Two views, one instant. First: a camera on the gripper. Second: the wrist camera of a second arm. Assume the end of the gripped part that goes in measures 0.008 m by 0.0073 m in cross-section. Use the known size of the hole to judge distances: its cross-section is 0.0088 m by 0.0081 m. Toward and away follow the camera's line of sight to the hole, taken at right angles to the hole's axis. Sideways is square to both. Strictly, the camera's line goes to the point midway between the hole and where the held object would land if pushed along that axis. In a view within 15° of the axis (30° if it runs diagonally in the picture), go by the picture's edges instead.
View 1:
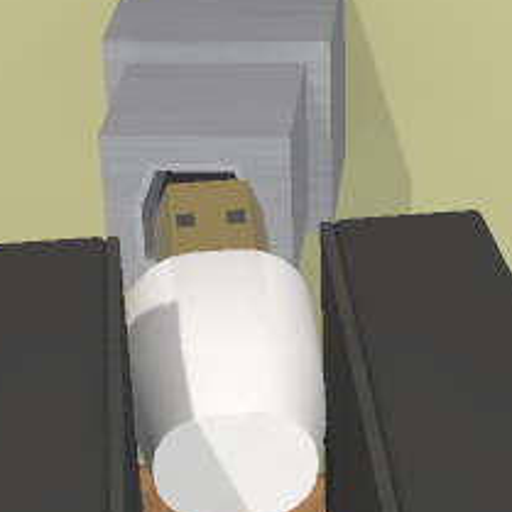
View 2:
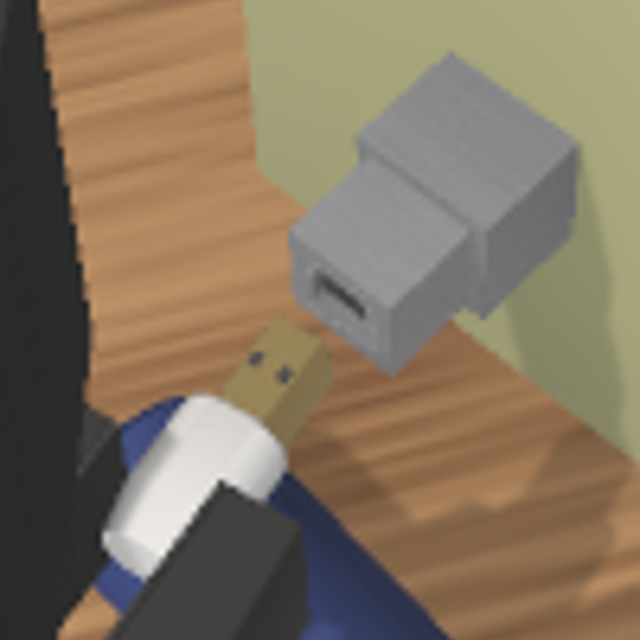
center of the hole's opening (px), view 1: (197, 216)
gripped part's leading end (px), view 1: (208, 223)
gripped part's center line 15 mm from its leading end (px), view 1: (220, 335)
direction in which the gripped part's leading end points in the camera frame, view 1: [0.00, -0.53, 0.85]
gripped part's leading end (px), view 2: (301, 344)
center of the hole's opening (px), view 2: (340, 304)
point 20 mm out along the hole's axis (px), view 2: (210, 425)
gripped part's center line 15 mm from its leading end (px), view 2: (222, 452)
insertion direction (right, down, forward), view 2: [0.68, -0.59, 0.43]
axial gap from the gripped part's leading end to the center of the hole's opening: 8 mm
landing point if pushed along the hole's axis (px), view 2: (354, 295)
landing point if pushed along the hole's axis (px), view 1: (223, 169)
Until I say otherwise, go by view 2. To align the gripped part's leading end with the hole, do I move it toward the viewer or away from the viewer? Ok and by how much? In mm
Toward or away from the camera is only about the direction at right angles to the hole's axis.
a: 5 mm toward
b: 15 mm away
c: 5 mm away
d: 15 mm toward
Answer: c
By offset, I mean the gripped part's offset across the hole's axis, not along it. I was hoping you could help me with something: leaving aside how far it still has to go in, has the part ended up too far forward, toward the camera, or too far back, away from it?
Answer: forward
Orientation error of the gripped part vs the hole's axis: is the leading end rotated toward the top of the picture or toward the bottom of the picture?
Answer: up
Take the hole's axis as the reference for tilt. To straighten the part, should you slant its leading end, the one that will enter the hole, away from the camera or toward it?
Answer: toward
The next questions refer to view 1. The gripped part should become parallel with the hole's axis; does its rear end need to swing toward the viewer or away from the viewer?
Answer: away
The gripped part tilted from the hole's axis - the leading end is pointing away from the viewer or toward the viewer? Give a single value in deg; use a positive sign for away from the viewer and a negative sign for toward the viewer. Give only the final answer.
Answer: 3
